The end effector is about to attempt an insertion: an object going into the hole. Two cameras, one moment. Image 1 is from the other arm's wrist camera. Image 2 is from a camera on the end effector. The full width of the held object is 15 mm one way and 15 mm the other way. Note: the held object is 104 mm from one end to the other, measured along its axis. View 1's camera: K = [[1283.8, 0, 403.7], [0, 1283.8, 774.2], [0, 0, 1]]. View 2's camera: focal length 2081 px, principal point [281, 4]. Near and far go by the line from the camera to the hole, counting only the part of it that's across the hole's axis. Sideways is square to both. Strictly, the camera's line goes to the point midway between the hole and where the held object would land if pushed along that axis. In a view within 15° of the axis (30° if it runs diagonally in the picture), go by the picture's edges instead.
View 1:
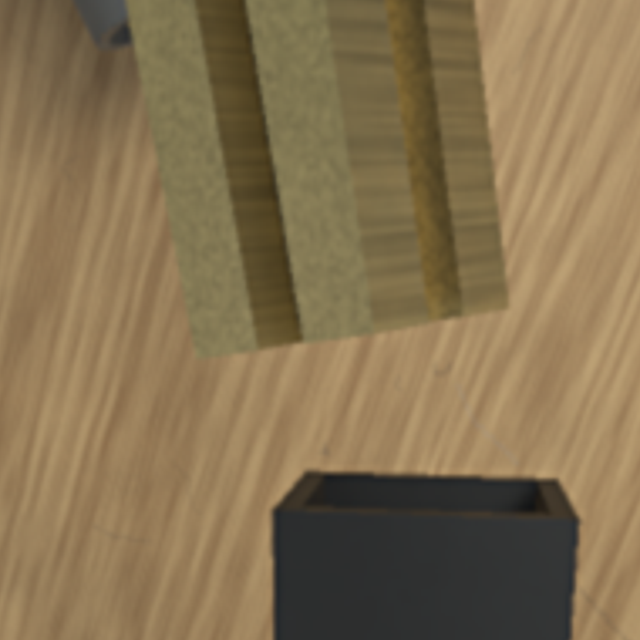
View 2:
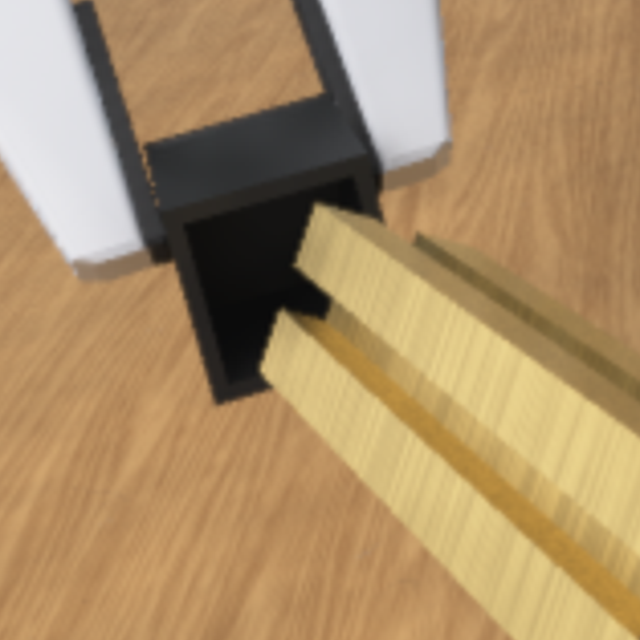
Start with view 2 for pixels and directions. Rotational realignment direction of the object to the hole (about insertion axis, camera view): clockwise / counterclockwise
counterclockwise
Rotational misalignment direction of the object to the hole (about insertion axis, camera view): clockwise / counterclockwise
clockwise
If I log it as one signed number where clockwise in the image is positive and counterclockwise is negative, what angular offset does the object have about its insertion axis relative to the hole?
34°
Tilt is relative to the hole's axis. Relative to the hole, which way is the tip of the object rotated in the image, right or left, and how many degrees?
Left, 10 degrees
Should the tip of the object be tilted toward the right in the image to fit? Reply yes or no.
yes
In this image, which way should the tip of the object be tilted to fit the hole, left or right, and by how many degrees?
Right, 10 degrees
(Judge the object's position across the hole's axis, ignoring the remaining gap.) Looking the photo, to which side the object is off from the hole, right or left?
Right
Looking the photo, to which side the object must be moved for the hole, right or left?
Left
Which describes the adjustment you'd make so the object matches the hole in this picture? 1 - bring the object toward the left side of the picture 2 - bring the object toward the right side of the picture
1
